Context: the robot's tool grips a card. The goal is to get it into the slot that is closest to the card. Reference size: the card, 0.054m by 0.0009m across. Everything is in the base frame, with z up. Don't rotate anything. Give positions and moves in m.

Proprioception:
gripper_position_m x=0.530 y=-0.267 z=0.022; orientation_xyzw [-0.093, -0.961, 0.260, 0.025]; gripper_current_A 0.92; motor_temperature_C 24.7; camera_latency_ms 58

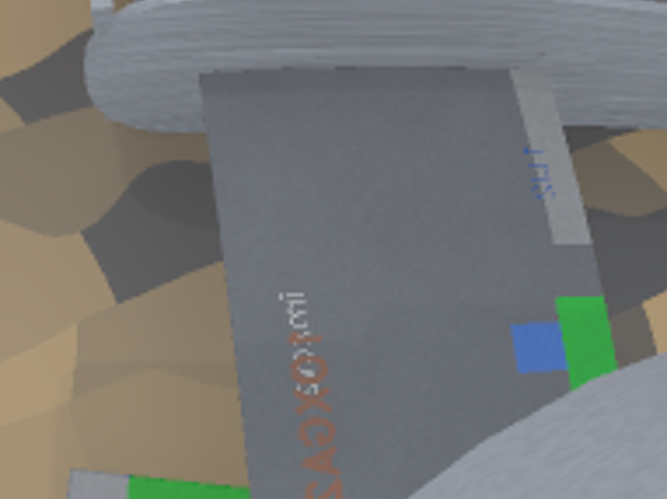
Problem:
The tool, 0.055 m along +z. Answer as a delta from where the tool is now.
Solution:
x=0.000 y=0.000 z=0.055
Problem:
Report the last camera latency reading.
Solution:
58 ms
